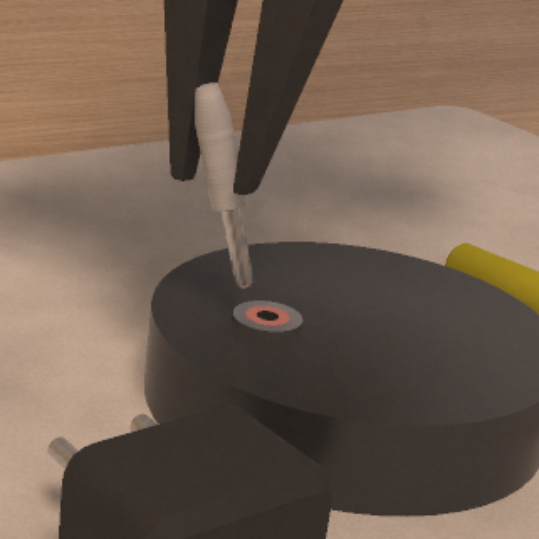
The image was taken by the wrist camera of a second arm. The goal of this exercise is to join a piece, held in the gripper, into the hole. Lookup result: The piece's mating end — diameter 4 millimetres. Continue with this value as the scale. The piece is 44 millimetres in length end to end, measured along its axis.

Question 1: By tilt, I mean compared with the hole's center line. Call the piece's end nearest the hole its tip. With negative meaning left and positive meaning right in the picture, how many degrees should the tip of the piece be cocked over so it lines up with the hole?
-17°
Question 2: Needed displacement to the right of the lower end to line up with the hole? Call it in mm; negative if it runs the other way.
5.4
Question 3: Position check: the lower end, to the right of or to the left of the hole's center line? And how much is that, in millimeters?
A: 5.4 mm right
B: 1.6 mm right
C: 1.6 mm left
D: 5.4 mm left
D
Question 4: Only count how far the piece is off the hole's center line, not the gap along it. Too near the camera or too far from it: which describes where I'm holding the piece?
Too far from it.
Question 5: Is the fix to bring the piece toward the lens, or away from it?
Toward the lens, 1.7 mm.
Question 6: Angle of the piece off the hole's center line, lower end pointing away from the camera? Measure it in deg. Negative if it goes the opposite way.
-5
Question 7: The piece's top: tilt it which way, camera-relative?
Toward the camera.
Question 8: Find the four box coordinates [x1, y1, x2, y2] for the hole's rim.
[256, 310, 278, 320]
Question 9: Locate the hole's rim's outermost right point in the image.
[278, 317]
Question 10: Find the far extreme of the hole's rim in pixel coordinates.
[268, 311]
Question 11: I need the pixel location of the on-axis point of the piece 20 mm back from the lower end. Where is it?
[227, 196]
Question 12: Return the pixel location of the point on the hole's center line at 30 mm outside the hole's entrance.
[285, 184]
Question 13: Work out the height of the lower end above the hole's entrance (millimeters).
5.7
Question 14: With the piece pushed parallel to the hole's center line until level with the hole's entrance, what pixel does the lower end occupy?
[242, 309]
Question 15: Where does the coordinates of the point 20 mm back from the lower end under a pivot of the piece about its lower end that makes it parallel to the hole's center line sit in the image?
[256, 198]
